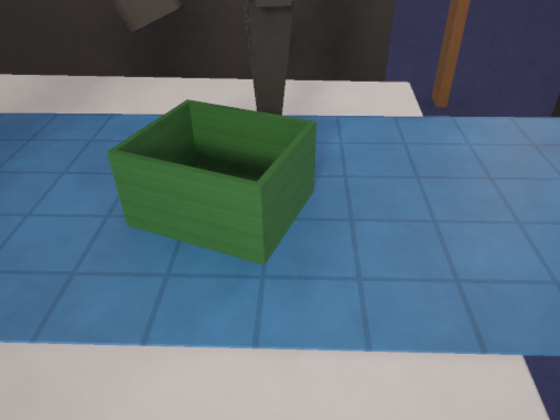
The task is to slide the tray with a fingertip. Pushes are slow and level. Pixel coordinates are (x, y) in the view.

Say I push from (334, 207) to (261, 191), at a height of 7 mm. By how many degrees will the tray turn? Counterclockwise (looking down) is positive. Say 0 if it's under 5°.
25
